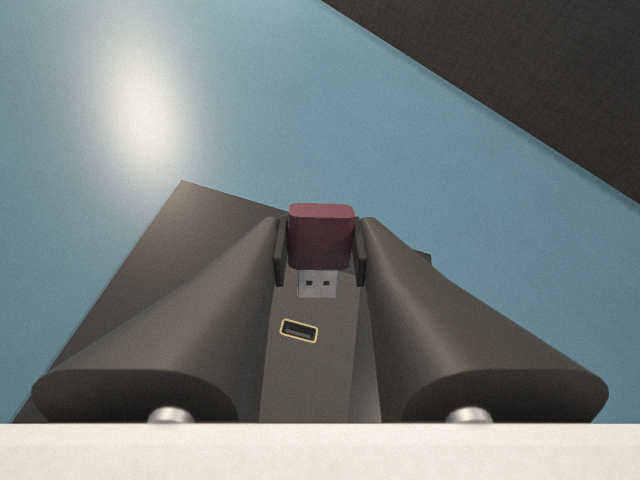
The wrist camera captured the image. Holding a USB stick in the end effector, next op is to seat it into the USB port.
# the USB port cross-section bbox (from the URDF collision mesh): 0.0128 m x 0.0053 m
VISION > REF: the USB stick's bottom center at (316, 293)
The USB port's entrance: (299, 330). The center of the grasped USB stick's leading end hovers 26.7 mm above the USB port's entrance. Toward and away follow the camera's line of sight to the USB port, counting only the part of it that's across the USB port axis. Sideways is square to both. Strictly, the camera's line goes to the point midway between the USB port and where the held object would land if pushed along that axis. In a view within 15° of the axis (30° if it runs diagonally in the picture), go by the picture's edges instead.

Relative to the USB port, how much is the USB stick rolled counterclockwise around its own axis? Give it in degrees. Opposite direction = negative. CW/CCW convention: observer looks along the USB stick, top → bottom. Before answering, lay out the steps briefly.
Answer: Across its bottom, its midline runs from (297, 293) to (335, 293)
Matched to the USB port, that would run from (297, 291) to (335, 295)
So it's rolled about 9° counterclockwise
So: +9
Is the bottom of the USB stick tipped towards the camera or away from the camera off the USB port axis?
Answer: Towards
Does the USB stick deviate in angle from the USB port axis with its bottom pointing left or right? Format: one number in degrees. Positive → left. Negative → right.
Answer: -17
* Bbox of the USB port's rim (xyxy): [281, 320, 316, 341]
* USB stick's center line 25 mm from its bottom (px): (320, 223)
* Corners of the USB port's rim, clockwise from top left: (284, 320), (316, 328), (314, 341), (281, 332)
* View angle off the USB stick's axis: 53 degrees
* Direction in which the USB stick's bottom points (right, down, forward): [-0.06, 0.88, 0.47]
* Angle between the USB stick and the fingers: 97 degrees
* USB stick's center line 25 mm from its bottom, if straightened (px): (339, 245)
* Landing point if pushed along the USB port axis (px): (299, 330)
